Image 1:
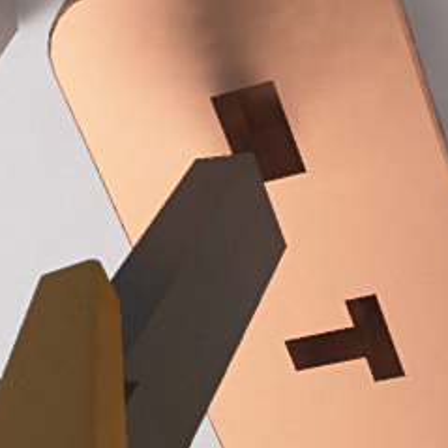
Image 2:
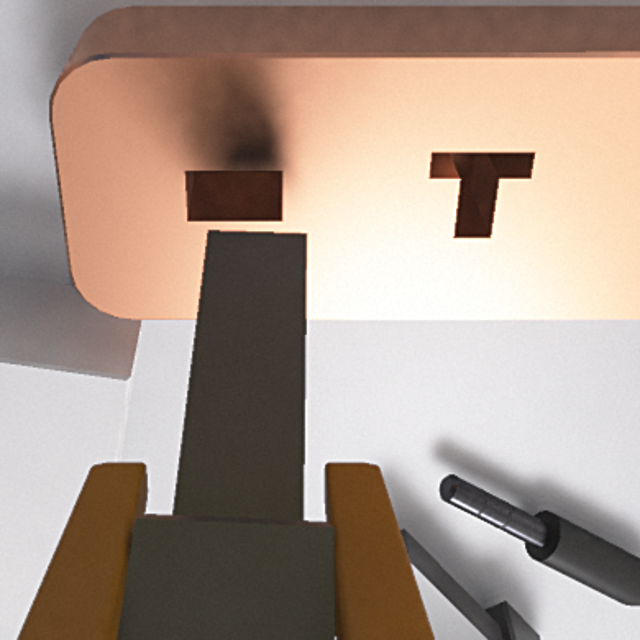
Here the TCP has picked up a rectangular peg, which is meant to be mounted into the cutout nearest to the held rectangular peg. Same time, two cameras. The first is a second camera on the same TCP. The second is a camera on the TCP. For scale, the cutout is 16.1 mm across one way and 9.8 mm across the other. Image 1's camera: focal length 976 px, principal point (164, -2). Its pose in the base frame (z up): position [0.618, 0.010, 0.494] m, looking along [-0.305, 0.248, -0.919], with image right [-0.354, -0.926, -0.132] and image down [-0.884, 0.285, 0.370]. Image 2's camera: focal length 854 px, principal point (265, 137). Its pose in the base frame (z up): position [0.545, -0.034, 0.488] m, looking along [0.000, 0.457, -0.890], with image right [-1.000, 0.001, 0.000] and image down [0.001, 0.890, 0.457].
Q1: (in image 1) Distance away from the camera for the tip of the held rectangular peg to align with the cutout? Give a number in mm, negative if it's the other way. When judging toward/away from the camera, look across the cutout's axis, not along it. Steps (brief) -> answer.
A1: Image 1: tip at (241, 202), cutout at (258, 135)
Image 2: tip at (257, 250), cutout at (234, 196)
Let g be the gap along the axis, d the offset away from image 1's camera, and s the offset to the right in image 1
s ≈ -1.6 mm
In image 1 it looks 9.6 mm out along the axis: 0.5 g + 0.87 d + 0.01 s = 9.6
In image 2 it looks 4.2 mm across the axis (right is positive): 0.94 d + 0.34 s = 4.2
Solving: g = 10.5 mm, d = 5.0 mm
Final answer: -5.0
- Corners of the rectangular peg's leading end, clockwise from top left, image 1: (195, 158), (252, 152), (287, 246), (230, 249)
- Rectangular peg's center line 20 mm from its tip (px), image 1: (187, 294)
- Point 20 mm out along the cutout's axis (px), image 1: (251, 212)
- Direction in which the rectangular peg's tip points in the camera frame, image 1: [0.40, -0.39, 0.83]
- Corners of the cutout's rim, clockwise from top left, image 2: (184, 170), (283, 170), (282, 221), (187, 221)
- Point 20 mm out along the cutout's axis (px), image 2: (230, 267)
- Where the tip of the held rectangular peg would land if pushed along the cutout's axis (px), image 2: (258, 214)
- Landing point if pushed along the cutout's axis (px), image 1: (245, 163)

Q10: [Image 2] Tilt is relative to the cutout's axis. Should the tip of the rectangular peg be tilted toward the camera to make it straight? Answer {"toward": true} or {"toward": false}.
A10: {"toward": false}

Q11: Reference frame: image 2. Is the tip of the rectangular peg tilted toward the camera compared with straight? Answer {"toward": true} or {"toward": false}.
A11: {"toward": true}

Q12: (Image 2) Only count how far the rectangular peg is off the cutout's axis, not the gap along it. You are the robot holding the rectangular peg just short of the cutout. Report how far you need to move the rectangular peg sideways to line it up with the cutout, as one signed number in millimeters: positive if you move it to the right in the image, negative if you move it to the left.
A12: -4.1 mm

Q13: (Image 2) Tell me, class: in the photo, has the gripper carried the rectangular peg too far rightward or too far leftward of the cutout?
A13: It has carried it too far rightward.

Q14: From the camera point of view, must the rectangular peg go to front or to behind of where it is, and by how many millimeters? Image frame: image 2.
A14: To front, 3.3 mm

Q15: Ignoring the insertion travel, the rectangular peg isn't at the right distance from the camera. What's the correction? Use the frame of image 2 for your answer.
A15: Bring it closer to the camera.
